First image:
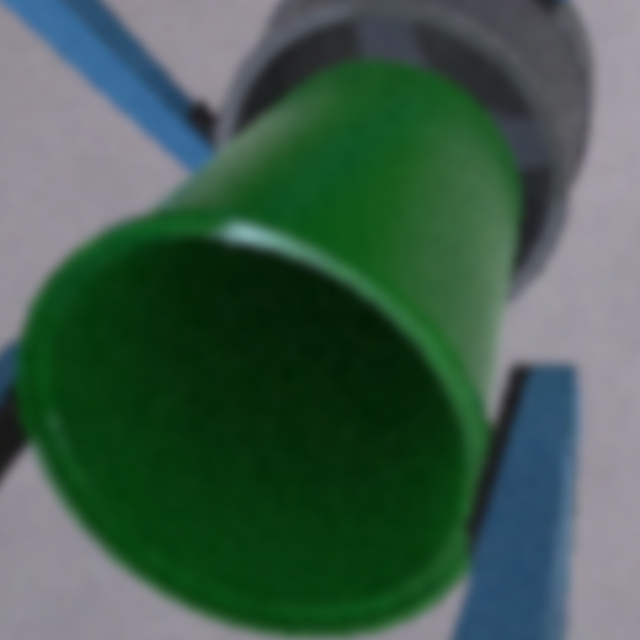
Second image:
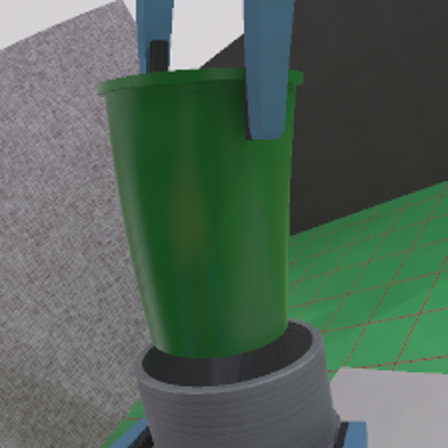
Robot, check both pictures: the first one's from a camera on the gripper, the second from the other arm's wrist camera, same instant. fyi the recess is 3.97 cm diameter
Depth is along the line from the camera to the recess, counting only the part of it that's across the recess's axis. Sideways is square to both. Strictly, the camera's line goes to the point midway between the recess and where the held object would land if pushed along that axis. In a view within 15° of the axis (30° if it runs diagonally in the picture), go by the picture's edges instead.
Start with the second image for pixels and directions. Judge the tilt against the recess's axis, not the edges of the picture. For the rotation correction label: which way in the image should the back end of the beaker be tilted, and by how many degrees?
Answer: Left, 2°

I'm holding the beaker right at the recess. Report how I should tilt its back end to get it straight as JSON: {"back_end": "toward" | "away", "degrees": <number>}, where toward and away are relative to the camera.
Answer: {"back_end": "away", "degrees": 3}

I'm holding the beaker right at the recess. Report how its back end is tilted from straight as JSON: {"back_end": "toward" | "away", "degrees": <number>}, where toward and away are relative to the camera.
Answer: {"back_end": "toward", "degrees": 3}

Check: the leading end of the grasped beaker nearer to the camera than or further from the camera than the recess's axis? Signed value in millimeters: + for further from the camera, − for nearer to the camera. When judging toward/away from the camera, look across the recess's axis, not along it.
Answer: 1

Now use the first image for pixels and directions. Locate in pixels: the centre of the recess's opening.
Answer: (388, 175)

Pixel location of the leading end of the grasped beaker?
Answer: (389, 186)

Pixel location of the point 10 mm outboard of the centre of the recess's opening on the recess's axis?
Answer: (373, 210)

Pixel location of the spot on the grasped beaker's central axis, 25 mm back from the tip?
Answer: (332, 288)

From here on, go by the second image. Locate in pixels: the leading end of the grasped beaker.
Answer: (219, 327)

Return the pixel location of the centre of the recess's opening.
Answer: (226, 347)

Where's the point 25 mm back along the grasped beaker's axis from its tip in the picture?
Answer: (206, 217)

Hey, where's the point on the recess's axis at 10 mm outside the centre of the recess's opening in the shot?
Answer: (219, 305)

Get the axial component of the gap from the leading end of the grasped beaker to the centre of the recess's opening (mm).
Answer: 5 mm

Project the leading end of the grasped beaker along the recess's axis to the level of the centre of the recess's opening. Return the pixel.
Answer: (222, 347)

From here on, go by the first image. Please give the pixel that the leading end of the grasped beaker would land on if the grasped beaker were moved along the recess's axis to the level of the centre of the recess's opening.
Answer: (396, 171)

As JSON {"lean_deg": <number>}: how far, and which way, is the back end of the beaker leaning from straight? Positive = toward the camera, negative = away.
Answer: {"lean_deg": -2}
